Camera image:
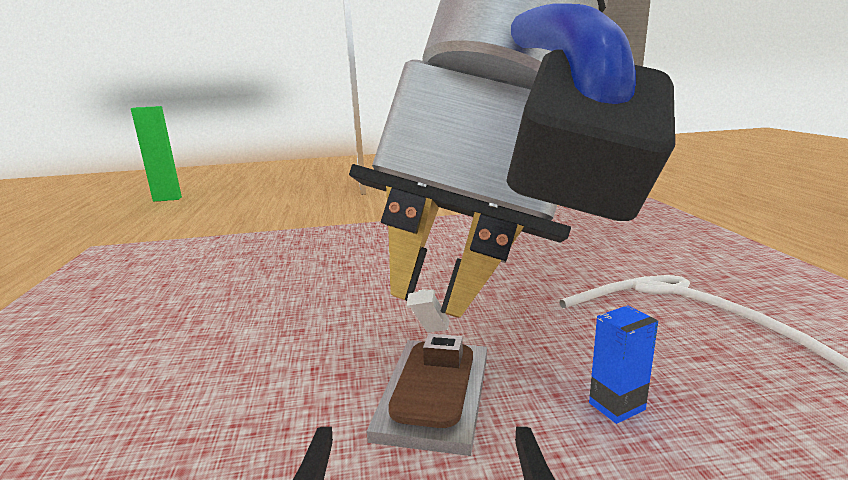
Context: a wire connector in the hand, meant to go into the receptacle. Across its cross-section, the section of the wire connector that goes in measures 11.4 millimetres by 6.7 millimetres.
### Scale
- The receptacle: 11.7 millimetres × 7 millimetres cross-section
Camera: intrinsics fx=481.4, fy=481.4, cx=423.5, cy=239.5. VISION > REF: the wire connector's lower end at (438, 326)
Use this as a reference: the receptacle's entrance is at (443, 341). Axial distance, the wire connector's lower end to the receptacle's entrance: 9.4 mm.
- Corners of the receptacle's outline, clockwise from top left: (433, 337), (455, 338), (453, 346), (430, 344)
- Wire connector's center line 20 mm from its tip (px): (422, 301)
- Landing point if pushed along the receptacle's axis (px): (438, 342)
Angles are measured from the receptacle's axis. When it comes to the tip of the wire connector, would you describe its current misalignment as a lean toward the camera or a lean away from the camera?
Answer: Away
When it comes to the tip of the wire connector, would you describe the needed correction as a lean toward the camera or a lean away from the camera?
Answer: Toward
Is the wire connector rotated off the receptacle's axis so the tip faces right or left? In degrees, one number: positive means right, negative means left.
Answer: +19.7
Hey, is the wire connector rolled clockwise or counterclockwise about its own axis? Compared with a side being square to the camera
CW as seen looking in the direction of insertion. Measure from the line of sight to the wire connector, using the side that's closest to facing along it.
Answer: Clockwise
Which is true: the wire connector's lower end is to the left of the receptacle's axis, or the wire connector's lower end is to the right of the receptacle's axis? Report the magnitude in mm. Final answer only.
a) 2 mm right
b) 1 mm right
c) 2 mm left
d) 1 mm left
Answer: c
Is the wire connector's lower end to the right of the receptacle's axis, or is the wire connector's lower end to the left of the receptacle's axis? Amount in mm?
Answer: Left, 2 mm
